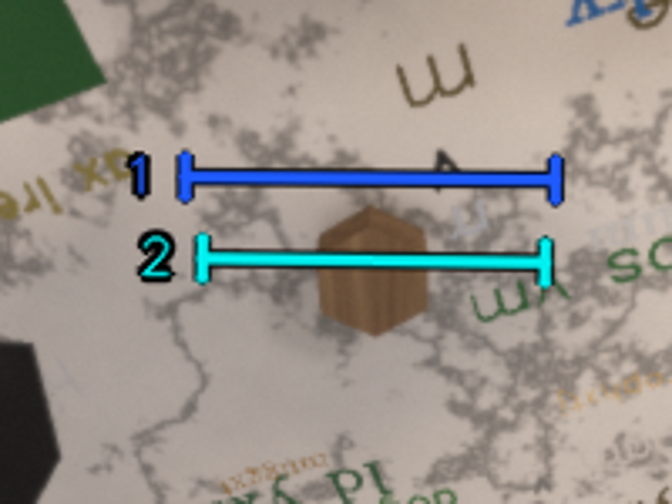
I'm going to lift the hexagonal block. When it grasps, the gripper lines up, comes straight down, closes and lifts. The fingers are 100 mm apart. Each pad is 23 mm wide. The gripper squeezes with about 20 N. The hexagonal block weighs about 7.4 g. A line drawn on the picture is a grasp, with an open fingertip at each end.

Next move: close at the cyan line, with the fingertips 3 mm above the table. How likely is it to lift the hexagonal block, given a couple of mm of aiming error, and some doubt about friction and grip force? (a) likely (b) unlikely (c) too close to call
a
